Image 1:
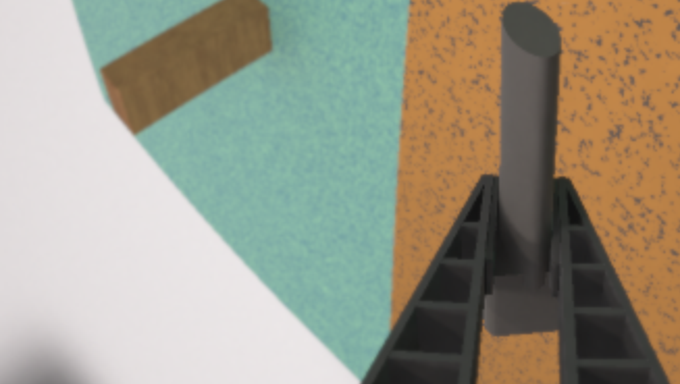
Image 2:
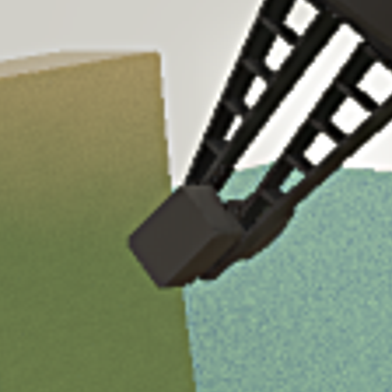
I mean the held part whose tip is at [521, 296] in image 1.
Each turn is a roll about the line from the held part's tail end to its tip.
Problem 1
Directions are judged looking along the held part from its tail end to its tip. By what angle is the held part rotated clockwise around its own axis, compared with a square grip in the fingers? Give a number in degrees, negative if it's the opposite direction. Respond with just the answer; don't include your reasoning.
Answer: -11
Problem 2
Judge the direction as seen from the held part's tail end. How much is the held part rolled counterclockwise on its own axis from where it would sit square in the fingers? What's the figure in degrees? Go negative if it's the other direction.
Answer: 11
